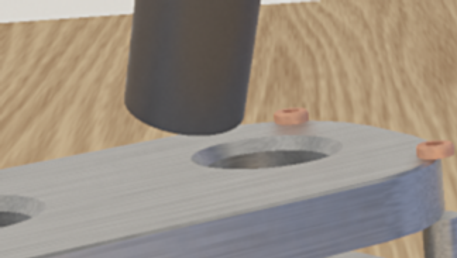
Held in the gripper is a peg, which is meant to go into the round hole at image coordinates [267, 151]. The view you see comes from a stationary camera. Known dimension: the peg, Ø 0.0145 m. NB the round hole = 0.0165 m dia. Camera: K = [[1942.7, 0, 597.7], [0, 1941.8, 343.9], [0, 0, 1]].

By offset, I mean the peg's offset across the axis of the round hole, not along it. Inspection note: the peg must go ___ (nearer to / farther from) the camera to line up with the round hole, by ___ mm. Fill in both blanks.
Farther from, 14.3 mm

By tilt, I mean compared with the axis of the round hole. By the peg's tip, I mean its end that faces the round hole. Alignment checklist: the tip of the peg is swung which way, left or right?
left

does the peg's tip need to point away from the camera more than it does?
no

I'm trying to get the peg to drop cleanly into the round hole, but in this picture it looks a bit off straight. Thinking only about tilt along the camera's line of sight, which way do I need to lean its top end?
Away from the camera

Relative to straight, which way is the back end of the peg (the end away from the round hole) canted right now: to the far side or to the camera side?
Camera side

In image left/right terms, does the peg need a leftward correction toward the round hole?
No

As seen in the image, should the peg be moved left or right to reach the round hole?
Right
